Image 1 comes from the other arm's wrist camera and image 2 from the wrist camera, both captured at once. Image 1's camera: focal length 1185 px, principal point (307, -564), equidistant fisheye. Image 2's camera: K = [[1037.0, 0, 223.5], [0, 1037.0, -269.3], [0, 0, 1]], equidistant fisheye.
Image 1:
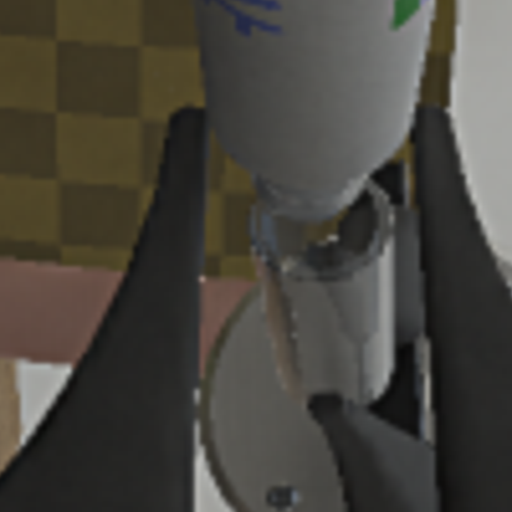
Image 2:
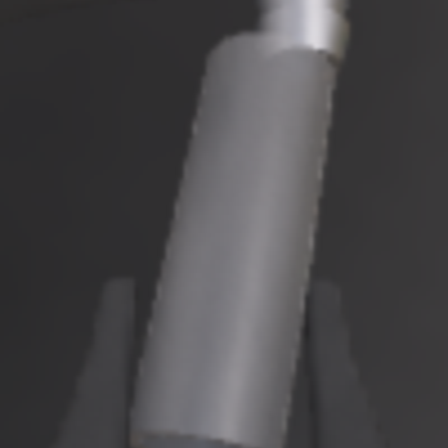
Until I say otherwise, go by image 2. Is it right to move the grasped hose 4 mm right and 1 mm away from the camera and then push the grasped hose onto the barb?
Not yet. Swing the grasped hose's back end 7 degrees right and 4 degrees away from the camera, pivoting on its leading end. Then make that move, and guide it straight on.
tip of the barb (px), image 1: (307, 185)
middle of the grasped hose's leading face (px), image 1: (320, 220)
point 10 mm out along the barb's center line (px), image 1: (306, 217)
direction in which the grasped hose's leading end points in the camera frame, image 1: [-0.05, -0.91, -0.42]
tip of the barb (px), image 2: (302, 66)
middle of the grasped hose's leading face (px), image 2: (271, 68)
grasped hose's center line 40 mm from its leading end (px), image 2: (213, 394)
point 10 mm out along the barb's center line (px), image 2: (302, 141)
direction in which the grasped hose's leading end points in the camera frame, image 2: [0.16, -0.60, 0.78]
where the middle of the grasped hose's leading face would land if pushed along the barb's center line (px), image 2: (271, 60)
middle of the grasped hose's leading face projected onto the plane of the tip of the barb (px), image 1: (320, 217)
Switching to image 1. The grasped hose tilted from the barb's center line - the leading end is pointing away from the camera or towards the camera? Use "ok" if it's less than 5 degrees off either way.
away
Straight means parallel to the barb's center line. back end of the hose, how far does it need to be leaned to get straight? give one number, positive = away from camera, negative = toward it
+7°
